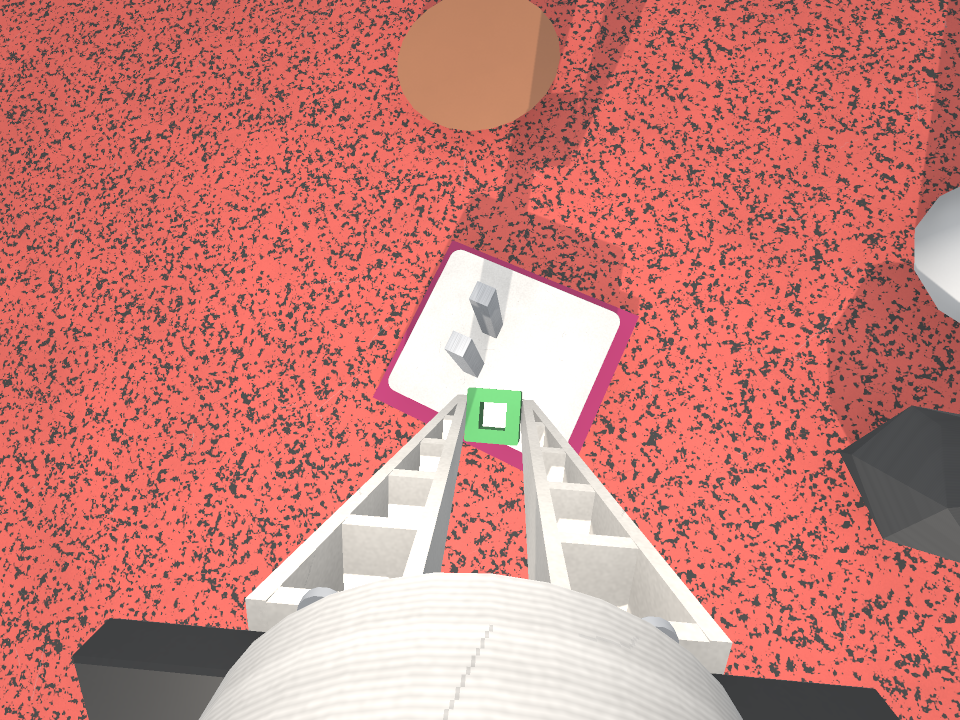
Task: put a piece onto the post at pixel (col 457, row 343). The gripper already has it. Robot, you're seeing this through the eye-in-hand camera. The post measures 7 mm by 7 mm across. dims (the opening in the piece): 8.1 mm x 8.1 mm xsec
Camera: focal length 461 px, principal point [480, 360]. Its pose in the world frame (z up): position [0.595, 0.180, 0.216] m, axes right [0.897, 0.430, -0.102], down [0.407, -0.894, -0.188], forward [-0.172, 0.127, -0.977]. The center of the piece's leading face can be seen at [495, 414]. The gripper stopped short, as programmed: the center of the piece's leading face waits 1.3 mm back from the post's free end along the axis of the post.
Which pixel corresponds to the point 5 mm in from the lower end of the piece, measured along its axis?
[494, 415]
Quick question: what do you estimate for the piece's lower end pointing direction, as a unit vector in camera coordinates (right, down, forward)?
[0.14, 0.07, 0.99]
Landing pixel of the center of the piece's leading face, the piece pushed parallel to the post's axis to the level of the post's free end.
[496, 414]
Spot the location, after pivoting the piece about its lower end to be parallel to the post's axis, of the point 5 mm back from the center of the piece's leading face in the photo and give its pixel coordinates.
[494, 413]
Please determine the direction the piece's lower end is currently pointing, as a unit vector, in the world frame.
[-0.02, 0.12, -0.99]
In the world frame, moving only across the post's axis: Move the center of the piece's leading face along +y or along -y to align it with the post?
+y
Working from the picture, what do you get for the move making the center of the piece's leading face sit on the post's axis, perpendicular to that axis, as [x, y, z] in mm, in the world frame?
[-21.9, 16.1, 0.0]
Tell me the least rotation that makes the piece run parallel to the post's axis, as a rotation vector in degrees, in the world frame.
[-7, -1, 0]
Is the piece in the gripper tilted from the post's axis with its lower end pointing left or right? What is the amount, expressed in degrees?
right, 2°
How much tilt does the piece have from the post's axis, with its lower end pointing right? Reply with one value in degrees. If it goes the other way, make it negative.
2
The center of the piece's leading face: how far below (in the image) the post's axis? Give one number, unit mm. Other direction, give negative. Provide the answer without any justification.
24.0
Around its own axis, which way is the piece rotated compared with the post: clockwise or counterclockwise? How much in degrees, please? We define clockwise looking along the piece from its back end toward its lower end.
counterclockwise, 21°
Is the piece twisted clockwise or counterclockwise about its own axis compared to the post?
counterclockwise
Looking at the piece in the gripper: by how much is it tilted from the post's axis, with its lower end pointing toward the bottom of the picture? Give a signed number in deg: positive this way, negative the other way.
-7
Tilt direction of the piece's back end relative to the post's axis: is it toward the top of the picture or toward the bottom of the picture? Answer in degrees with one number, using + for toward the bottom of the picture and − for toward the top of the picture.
7
